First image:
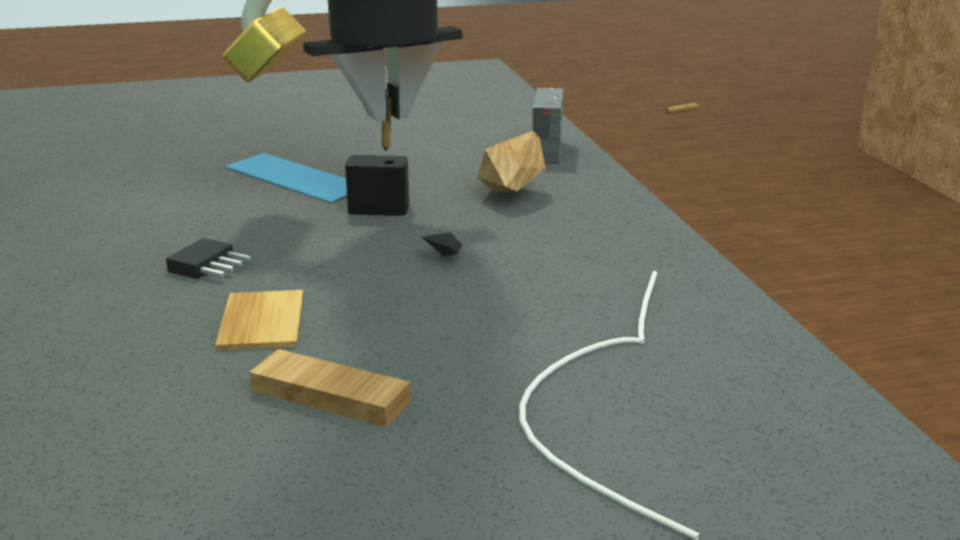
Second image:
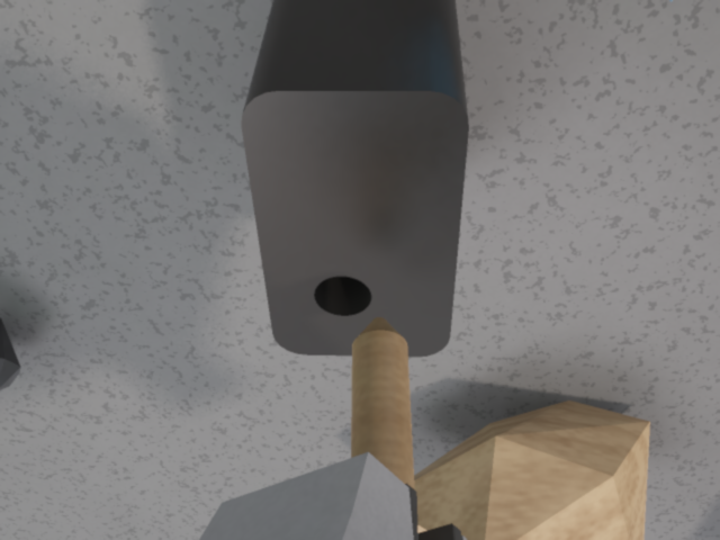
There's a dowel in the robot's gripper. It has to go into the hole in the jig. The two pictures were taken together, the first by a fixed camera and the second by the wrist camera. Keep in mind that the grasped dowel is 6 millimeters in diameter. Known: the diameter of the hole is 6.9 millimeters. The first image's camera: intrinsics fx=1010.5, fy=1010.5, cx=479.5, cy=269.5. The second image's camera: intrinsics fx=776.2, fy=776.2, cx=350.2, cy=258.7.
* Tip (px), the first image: [385, 150]
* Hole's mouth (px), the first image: [389, 162]
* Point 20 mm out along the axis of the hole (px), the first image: [387, 132]
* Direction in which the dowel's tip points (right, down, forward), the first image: [-0.06, 0.91, 0.40]
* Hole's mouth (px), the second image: [342, 296]
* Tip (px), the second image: [379, 321]
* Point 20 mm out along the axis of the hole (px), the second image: [331, 439]
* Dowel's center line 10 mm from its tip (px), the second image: [380, 397]
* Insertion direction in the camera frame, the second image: [0.05, -0.69, 0.72]
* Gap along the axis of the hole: 6.3 mm
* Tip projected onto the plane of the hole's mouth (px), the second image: [380, 280]
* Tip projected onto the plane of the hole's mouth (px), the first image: [386, 159]
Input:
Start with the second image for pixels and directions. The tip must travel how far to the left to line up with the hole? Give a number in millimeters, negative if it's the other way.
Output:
4.4
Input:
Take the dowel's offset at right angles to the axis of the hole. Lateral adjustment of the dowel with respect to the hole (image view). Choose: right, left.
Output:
Left
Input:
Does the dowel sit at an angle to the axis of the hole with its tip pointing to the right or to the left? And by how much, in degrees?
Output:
2° left
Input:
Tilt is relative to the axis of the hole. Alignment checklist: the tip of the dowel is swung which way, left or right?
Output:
left
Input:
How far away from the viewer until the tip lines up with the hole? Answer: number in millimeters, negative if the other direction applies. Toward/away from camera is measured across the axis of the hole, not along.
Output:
3.0
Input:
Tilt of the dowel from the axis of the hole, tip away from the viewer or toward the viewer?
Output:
Toward
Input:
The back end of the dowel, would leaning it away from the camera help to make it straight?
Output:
No
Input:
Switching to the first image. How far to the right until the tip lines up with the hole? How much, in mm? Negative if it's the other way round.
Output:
1.9
